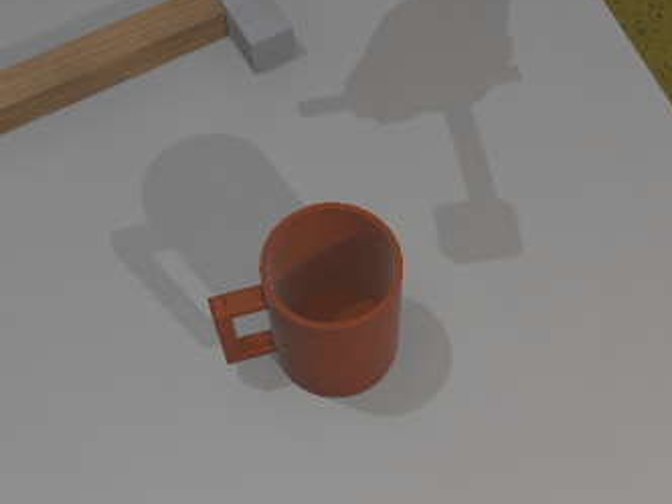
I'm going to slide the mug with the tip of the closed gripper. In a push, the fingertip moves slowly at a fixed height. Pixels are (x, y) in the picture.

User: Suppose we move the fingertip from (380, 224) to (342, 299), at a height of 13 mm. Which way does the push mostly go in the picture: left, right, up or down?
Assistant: down

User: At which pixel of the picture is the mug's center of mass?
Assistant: (322, 312)

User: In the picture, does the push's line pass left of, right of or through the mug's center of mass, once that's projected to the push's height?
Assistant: Through it

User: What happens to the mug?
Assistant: It slides along with almost no turn.
